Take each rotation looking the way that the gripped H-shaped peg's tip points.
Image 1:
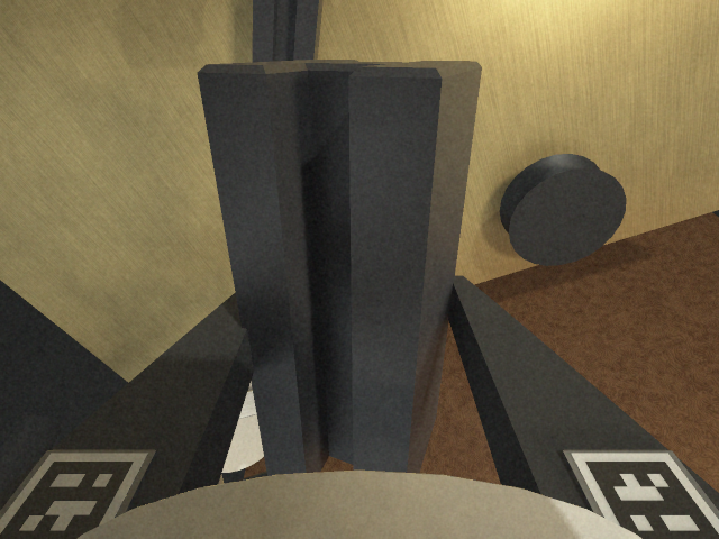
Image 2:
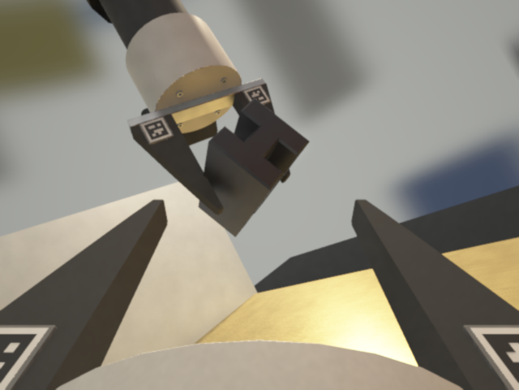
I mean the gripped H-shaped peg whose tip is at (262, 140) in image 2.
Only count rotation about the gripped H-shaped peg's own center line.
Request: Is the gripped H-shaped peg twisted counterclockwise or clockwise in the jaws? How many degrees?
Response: clockwise, 22 degrees
